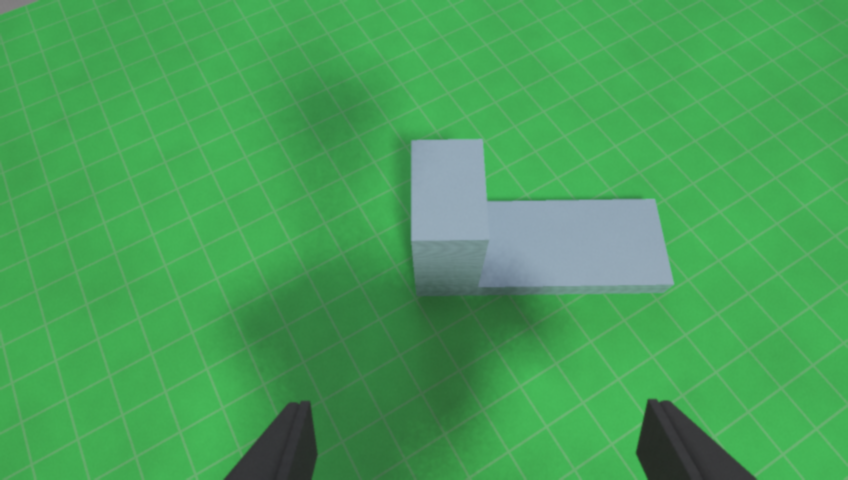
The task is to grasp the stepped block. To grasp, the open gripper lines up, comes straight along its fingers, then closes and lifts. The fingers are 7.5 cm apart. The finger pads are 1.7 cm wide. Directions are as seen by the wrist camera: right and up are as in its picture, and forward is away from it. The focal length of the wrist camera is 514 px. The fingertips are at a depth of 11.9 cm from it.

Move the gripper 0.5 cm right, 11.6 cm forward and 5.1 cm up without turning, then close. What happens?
It's held firmly, and lifts cleanly.

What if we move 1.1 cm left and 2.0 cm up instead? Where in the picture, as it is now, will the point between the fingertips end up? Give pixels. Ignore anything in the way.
(427, 341)

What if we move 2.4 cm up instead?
(476, 321)

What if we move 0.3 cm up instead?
(476, 413)

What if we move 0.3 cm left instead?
(463, 426)
